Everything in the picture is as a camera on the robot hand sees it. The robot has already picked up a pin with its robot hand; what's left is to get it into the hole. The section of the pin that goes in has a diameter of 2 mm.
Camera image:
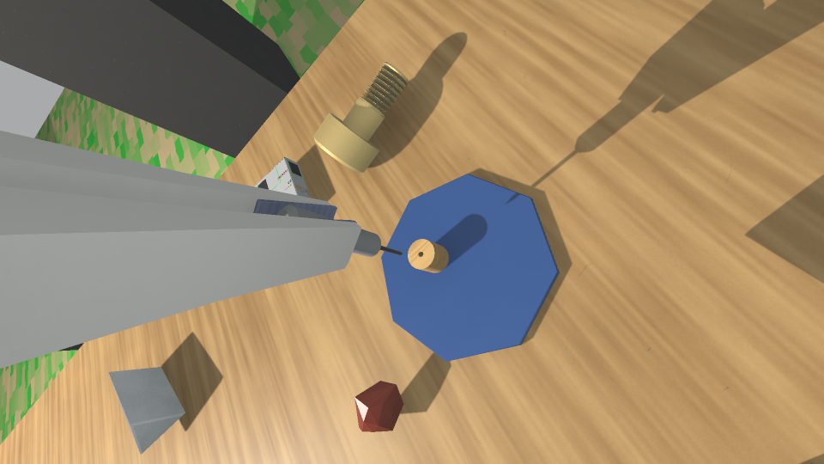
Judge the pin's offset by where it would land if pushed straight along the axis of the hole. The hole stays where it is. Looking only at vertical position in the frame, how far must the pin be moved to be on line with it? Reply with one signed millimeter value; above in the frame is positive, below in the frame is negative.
+2.7 mm
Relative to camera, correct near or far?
Near
